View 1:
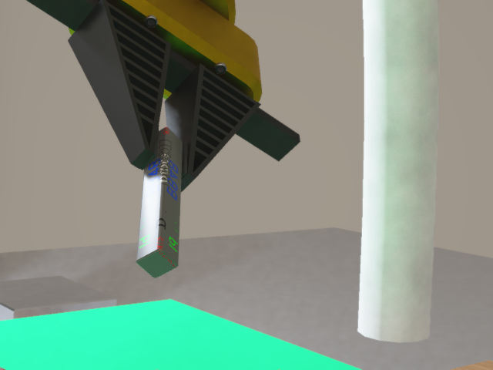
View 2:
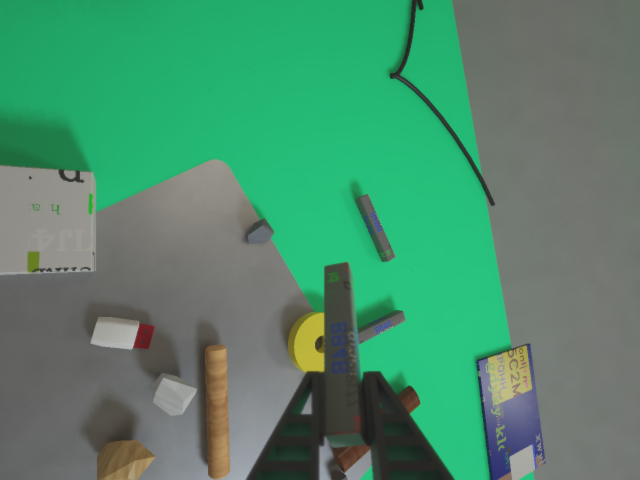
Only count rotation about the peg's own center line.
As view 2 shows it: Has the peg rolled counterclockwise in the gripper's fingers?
Yes
